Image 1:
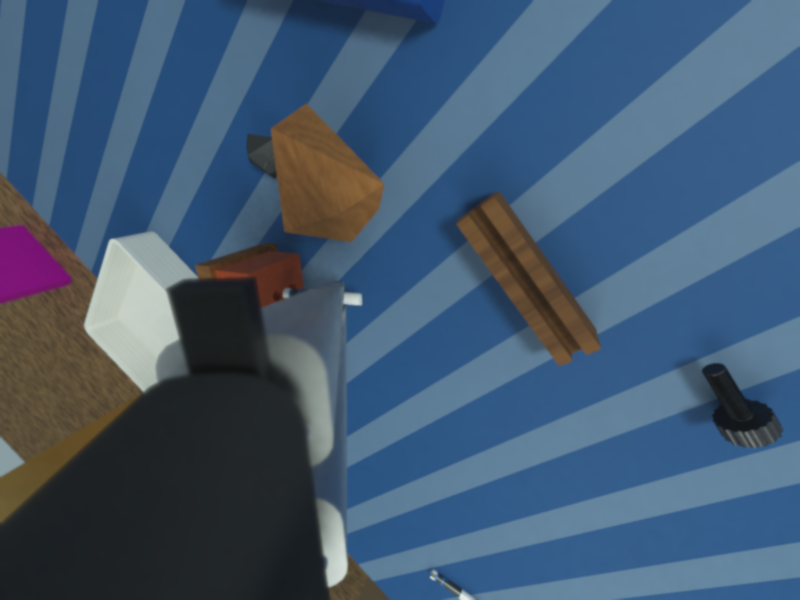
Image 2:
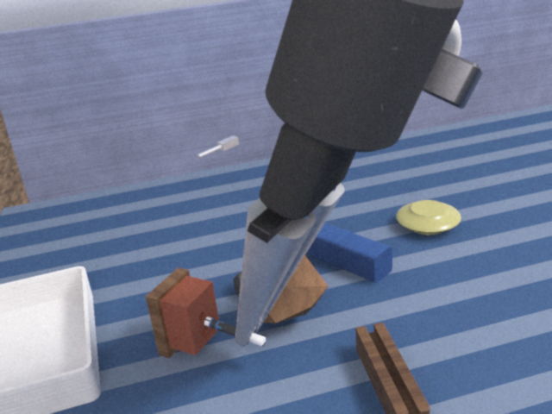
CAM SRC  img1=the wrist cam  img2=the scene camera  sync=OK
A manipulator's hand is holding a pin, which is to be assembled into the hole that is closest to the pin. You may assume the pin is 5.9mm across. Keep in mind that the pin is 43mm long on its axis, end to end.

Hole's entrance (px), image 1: (277, 295)
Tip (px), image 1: (286, 293)
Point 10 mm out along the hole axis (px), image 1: (292, 297)
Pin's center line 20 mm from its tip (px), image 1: (320, 296)
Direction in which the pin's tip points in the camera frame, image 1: [-0.96, -0.07, 0.26]
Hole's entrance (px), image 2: (201, 316)
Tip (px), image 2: (206, 321)
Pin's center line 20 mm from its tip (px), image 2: (232, 330)
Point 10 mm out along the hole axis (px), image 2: (214, 319)
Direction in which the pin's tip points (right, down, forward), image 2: [-0.89, -0.23, 0.40]
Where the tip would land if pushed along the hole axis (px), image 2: (202, 320)
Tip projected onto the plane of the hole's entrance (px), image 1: (281, 293)
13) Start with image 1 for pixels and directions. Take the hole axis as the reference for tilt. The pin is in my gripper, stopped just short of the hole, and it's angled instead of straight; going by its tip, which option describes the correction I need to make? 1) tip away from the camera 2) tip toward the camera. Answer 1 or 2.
1
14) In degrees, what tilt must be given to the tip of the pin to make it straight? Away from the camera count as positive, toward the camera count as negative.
+5.2°
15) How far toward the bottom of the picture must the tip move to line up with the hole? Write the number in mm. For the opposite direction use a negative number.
1.7
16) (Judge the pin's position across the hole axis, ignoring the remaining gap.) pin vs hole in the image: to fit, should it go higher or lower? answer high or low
low
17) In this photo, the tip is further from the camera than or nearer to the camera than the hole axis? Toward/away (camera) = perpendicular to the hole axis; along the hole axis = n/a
Further
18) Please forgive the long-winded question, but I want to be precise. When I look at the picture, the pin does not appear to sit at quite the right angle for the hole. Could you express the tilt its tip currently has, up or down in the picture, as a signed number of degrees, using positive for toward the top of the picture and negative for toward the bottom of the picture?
-2.7°
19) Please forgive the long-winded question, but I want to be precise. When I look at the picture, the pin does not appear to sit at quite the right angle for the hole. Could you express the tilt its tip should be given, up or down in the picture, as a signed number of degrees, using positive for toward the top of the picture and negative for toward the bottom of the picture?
+2.7°
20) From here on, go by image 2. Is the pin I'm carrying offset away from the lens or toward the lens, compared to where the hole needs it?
It's offset away from the lens.
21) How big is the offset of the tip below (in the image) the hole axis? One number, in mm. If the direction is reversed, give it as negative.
2.2
